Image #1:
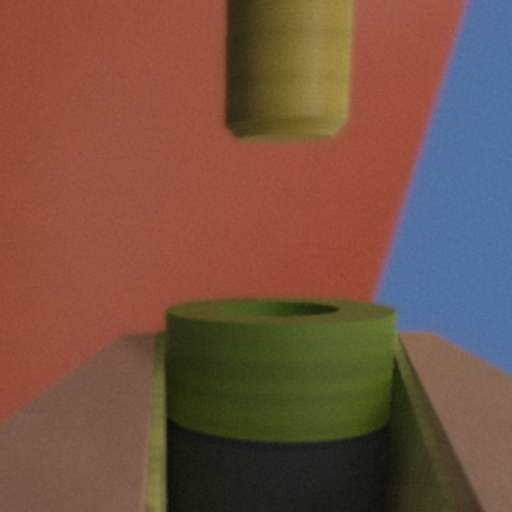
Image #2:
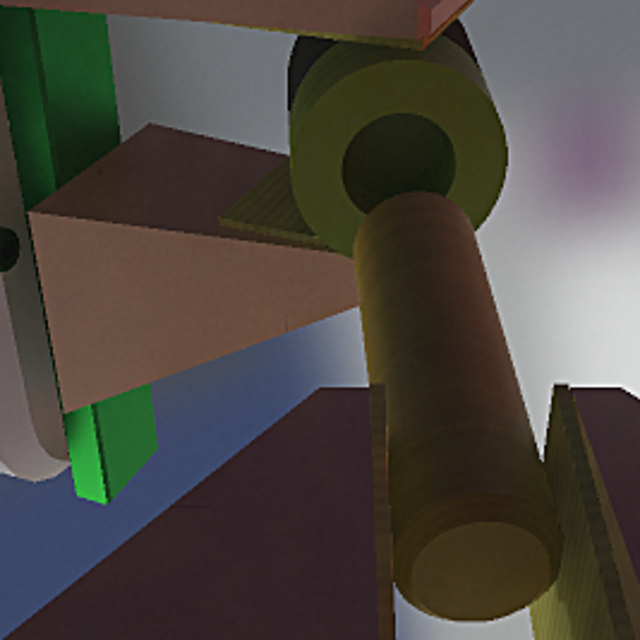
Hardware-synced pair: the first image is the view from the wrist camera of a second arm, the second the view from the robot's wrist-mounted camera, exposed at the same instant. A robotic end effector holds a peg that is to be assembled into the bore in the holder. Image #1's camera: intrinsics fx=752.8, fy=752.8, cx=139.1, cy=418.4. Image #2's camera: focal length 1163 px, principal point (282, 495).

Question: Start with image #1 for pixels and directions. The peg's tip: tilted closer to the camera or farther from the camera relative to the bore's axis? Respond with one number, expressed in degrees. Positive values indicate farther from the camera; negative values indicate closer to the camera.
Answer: 0
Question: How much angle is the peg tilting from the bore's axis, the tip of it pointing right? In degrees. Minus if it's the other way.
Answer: 0
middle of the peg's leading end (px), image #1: (284, 138)
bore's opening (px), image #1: (278, 308)
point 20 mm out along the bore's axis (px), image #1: (286, 64)
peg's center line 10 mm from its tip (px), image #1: (288, 6)
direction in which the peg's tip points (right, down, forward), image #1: [0.02, 0.97, 0.26]
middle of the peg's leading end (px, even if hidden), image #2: (412, 242)
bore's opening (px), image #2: (398, 169)
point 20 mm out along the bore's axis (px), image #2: (420, 276)
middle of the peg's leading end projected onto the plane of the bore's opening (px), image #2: (398, 169)
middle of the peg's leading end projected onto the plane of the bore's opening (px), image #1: (278, 308)
